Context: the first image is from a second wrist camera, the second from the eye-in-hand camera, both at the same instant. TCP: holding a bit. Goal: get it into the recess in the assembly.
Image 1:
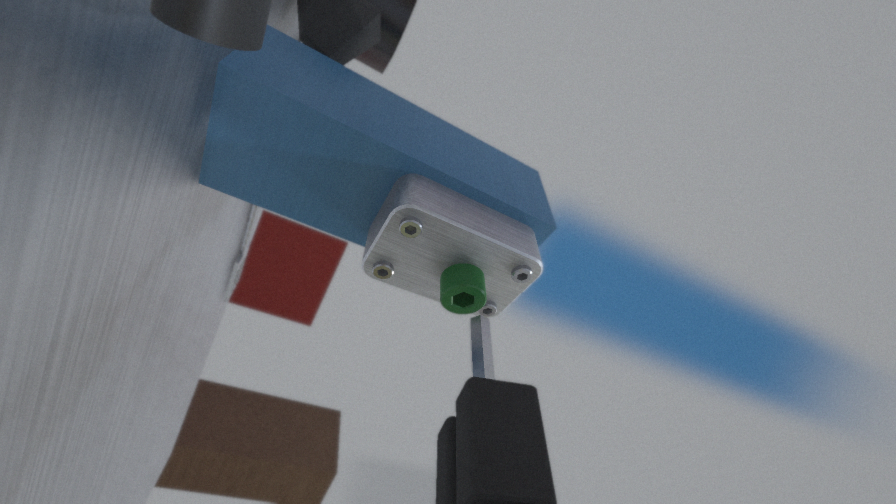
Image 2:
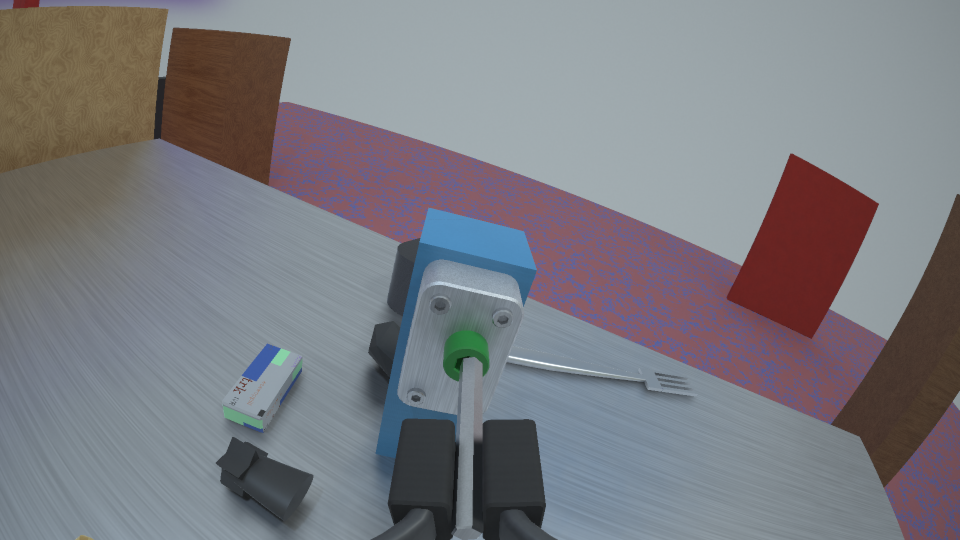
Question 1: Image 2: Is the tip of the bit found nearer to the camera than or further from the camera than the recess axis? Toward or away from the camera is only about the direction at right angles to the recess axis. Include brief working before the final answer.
Image 2: tip at (471, 364), recess at (466, 366)
Image 1: tip at (479, 321), recess at (463, 301)
Let g be the gap along the axis, d the offset away from image 2's camera, and s the offset to the right in image 2
s ≈ 1.2 mm
In image 2 it looks -0.4 mm out along the axis: 0.62 g + 0.78 d - 0.01 s = -0.4
In image 1 it looks 5.0 mm out along the axis: 0.77 g - 0.2 d + 0.61 s = 5.0
Solving: g = 4.5 mm, d = -4.1 mm
So: Nearer
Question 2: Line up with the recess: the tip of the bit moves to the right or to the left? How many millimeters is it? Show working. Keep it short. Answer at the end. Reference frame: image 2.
Tip at (471, 364), recess at (466, 366)
Gap along the axis ≈ 4.5 mm
Pushed straight in, it lands at (470, 352)
Its miss has a component of 4.8 px to the right
Scale that way ≈ 4.09 px/mm
Offset = 4.8 / 4.09 = 1.2 mm
So: 1.2 mm left
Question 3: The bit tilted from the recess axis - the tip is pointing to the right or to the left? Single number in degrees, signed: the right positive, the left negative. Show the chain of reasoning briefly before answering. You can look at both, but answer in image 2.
Tip at (471, 364)
30 mm back along its center line: (468, 467)
If it were straight, that would be at (473, 465)
The difference has a component of 4.5 px to the left
At about 5.54 px/mm, that's 4.5 / 5.54 = 0.8 mm
Its back end leans asin(0.8 / 30) = 2° that way, so its tip points to the right
So: +2
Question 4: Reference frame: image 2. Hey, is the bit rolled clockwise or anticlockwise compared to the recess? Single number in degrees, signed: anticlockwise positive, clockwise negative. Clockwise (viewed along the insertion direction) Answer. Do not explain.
-3
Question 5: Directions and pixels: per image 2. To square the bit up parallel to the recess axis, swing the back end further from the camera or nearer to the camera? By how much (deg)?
1 degree nearer
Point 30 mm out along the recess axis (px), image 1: (469, 422)
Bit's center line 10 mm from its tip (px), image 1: (481, 356)
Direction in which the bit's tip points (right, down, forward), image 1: [0.01, -0.66, 0.75]
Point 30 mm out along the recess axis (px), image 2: (466, 460)
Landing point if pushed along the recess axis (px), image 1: (477, 306)
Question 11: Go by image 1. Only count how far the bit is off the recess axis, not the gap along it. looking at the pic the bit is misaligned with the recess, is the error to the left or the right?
to the right
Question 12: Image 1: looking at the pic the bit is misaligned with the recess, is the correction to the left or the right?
to the left
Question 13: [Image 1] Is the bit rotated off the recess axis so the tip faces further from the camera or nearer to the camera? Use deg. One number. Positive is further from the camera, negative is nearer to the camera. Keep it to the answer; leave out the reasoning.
+2
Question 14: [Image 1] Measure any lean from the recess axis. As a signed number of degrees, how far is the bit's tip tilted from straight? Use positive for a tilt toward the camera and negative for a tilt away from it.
-2°
